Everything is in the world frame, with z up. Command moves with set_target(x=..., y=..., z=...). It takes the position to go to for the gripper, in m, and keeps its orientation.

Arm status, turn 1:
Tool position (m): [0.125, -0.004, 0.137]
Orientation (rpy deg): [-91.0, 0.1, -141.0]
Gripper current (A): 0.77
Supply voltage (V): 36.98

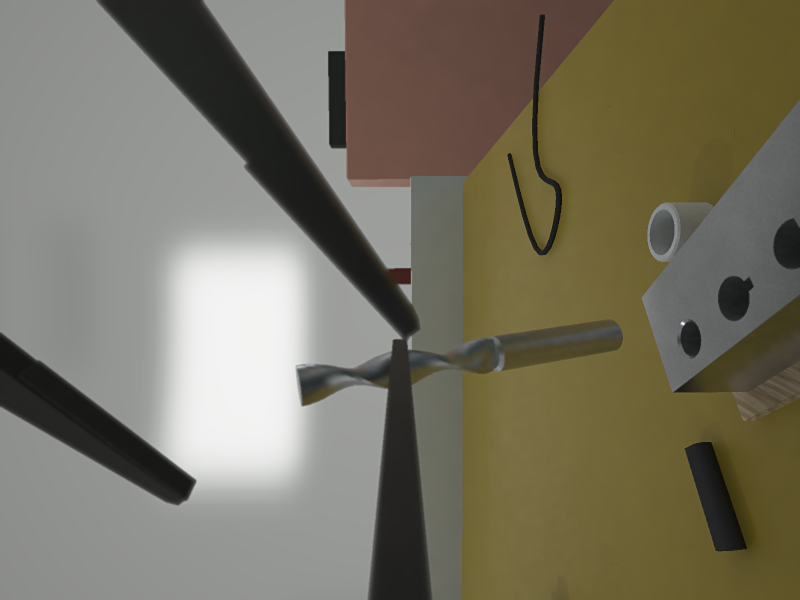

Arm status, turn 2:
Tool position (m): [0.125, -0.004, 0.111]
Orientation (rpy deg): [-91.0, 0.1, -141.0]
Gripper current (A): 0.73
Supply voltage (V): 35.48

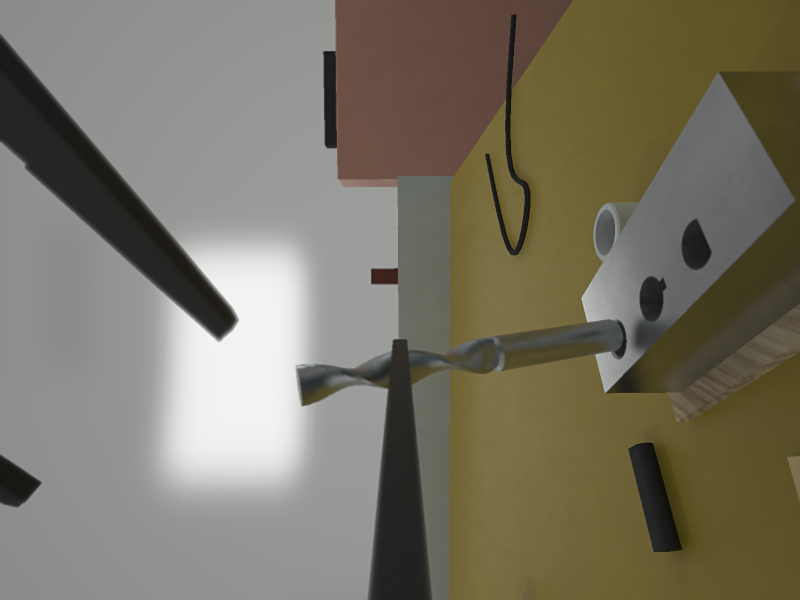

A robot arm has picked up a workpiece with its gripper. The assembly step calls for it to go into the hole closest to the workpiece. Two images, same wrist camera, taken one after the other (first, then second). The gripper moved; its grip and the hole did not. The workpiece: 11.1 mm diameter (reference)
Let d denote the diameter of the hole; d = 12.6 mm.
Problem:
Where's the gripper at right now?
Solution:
[0.125, -0.004, 0.111]
